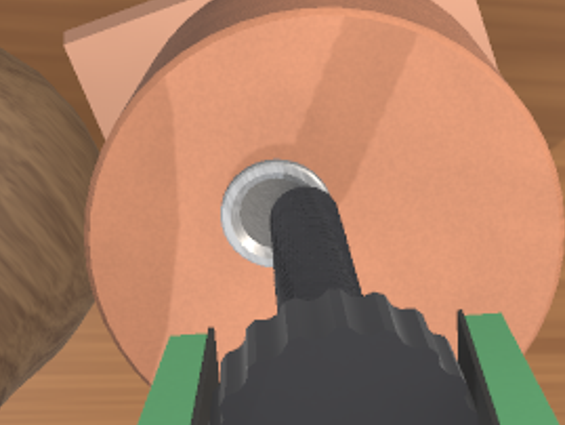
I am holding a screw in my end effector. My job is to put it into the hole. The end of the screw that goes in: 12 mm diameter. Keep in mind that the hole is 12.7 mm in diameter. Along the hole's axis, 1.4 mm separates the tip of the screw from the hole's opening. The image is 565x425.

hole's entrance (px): (277, 216)
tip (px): (304, 218)
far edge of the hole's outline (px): (276, 251)
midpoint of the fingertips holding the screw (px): (339, 370)
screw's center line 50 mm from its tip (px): (330, 361)
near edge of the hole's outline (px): (278, 181)
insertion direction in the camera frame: [-0.04, -0.29, 0.96]
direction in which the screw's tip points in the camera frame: [-0.11, -0.28, 0.95]
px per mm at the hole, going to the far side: 5.6
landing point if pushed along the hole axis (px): (304, 215)
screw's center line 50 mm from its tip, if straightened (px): (304, 366)

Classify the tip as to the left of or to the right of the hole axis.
right

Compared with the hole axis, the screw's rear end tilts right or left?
right

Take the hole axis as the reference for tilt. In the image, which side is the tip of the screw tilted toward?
Left

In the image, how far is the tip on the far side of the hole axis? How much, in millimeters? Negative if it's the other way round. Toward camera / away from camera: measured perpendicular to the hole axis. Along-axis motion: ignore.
-0.4

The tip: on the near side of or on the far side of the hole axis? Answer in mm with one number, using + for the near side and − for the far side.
0.4

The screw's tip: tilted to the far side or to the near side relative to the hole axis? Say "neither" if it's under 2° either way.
neither

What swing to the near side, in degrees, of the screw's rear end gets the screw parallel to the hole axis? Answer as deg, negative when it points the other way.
-1
